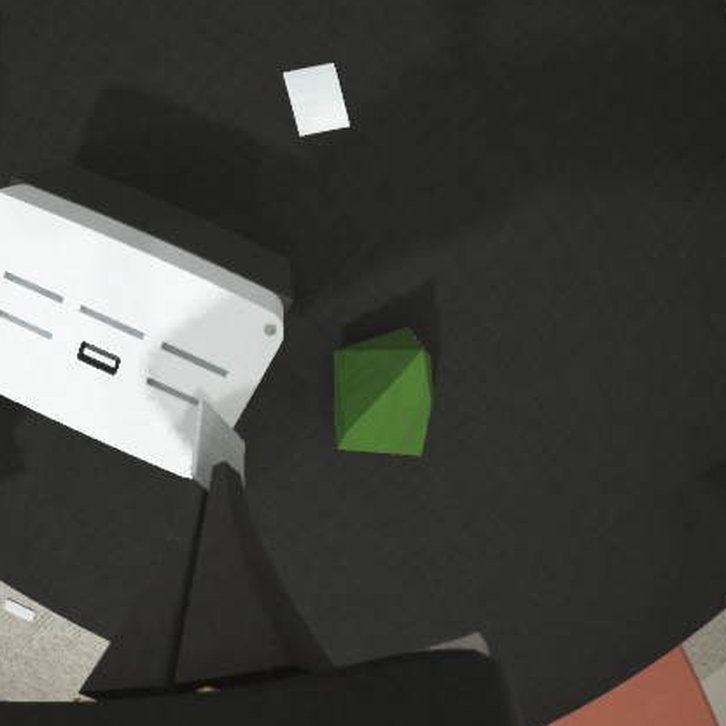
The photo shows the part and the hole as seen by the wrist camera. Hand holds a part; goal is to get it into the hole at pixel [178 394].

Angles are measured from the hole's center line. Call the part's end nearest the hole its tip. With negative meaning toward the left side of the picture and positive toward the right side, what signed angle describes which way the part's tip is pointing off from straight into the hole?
-6°
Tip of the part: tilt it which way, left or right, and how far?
6° to the right
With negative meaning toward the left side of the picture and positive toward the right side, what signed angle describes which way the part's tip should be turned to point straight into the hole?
+6°
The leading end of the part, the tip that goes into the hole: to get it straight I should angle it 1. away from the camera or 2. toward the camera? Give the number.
1
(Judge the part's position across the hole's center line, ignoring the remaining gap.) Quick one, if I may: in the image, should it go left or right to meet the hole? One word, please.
left
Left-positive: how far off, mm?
-17 mm
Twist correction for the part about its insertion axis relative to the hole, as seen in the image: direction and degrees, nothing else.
counterclockwise 31°
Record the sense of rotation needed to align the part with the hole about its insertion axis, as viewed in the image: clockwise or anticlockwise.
anticlockwise
